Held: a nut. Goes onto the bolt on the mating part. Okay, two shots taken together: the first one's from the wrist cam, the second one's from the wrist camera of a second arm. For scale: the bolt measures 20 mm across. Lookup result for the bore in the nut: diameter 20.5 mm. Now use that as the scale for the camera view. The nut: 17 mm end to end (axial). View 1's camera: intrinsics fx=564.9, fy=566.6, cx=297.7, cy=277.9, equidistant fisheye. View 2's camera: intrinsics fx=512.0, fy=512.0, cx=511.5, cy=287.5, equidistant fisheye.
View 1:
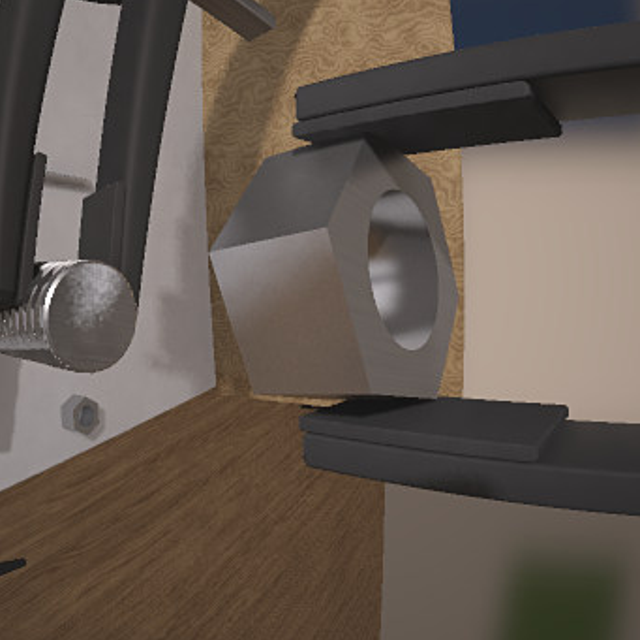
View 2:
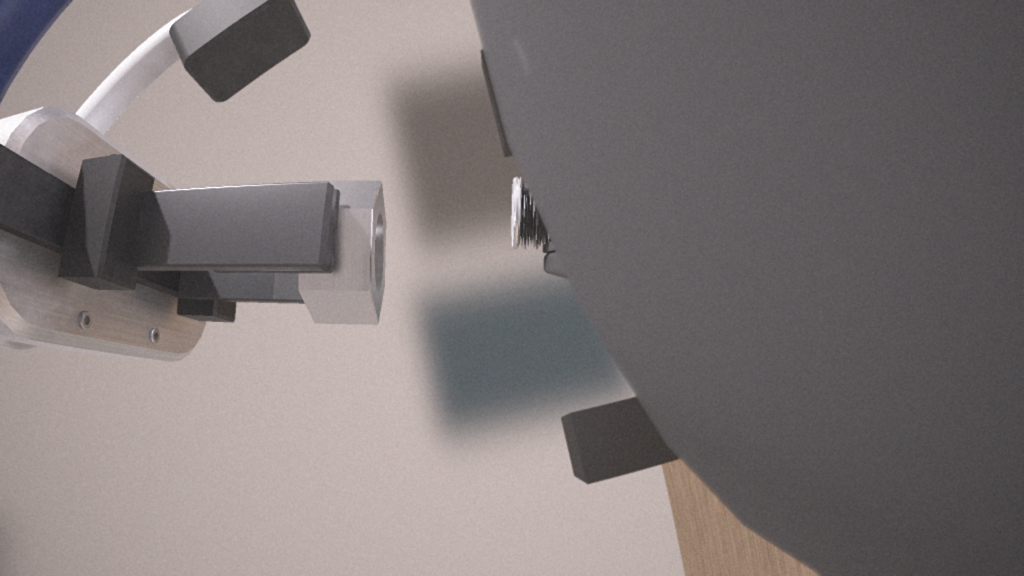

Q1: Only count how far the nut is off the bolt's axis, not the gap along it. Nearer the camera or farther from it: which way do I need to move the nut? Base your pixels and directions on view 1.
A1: Nearer the camera.
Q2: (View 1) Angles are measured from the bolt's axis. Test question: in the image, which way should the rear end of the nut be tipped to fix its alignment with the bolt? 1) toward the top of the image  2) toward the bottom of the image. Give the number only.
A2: 2
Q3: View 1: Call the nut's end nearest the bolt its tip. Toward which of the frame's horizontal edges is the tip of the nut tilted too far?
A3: Toward the bottom edge
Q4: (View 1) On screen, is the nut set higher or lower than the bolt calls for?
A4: higher
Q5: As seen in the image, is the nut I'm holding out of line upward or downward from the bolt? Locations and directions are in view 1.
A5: upward
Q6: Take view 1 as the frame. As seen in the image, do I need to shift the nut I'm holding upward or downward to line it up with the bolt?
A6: downward
